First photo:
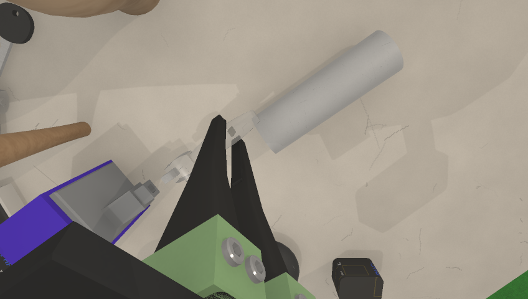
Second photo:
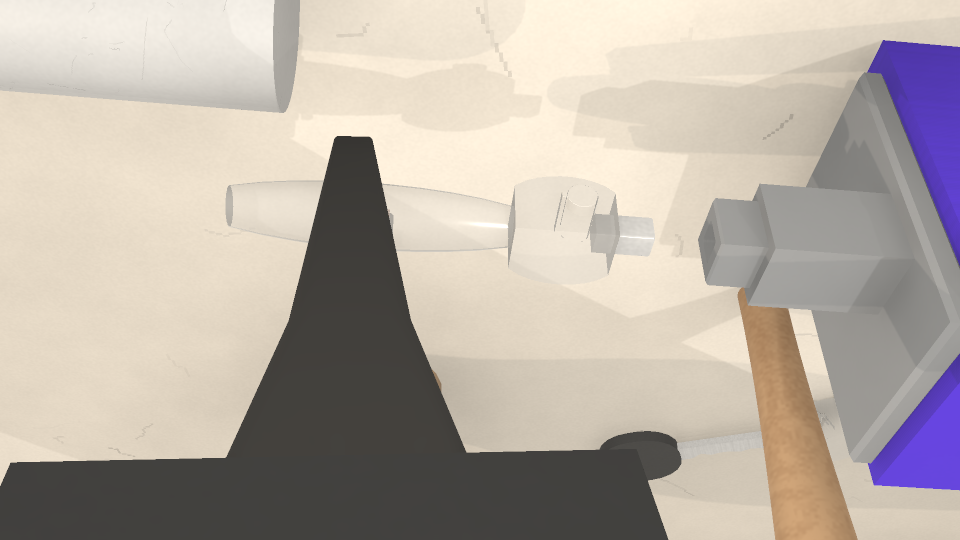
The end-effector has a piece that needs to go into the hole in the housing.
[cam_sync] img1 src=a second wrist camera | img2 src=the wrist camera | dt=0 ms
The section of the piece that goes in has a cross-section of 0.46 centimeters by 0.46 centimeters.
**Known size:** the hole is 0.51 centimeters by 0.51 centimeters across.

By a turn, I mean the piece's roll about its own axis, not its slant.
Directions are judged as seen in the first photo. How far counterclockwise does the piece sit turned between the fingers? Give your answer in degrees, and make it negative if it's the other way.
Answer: -18
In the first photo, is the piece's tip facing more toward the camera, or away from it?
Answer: Away
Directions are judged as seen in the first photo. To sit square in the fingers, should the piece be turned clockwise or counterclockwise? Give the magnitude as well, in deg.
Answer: Counterclockwise, 18°
